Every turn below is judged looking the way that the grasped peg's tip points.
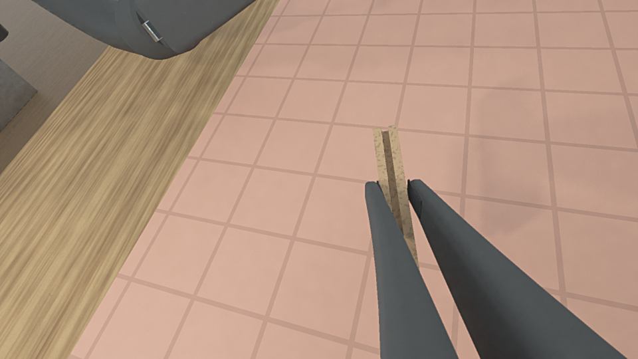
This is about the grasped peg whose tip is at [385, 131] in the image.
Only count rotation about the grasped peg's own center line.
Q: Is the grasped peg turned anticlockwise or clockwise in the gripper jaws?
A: anticlockwise
